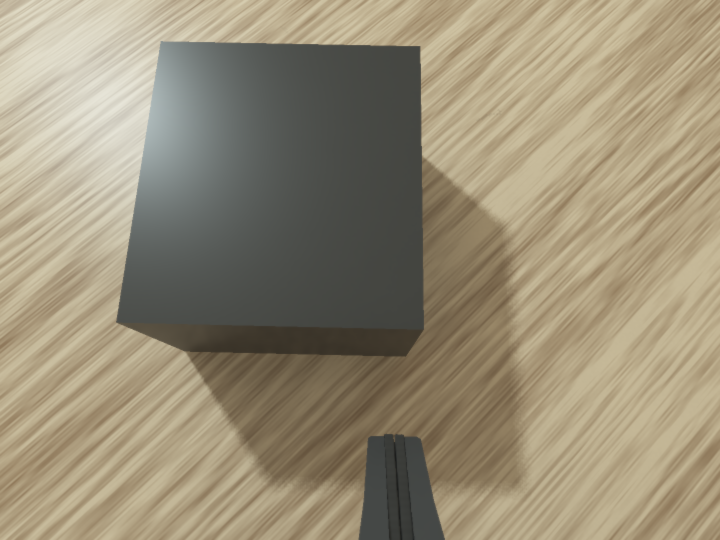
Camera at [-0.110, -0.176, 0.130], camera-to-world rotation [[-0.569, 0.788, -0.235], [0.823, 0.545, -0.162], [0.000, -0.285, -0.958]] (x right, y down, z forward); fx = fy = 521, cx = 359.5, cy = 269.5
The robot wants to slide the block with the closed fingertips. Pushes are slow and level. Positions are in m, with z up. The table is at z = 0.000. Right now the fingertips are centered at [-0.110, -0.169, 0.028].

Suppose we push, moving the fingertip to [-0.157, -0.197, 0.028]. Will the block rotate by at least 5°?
Yes.

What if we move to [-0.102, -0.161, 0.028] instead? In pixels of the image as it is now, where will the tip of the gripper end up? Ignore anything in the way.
[406, 515]

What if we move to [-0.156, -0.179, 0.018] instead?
[466, 244]
